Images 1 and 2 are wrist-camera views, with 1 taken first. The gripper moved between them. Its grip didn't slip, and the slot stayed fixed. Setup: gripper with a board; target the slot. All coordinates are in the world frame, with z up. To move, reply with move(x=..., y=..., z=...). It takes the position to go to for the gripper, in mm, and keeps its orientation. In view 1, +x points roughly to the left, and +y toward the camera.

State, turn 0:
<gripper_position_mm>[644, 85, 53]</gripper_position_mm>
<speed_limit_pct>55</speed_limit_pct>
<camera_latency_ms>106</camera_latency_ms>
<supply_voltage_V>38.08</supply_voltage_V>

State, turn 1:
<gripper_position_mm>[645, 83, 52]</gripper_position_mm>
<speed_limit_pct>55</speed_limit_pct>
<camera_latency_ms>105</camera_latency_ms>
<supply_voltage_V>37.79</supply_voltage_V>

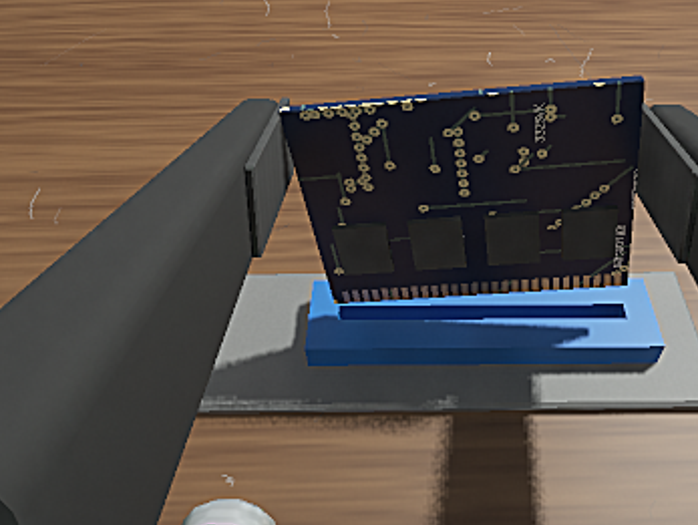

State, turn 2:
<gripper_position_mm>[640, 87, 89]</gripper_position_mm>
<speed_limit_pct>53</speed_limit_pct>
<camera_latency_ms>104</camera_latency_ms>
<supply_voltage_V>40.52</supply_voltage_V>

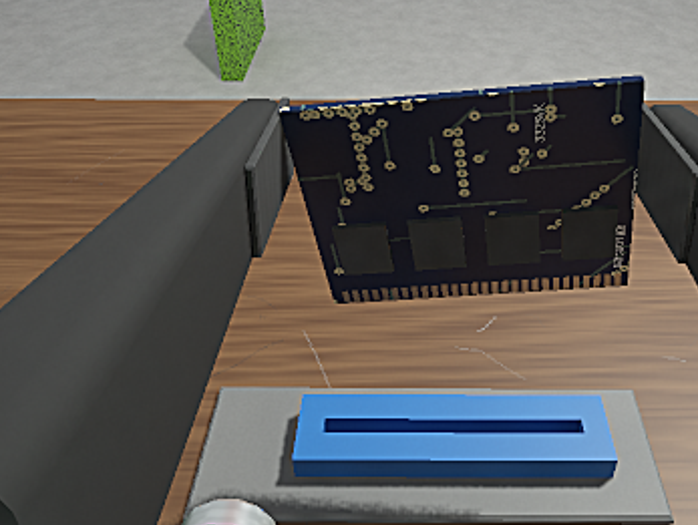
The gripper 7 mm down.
move(x=640, y=87, z=82)
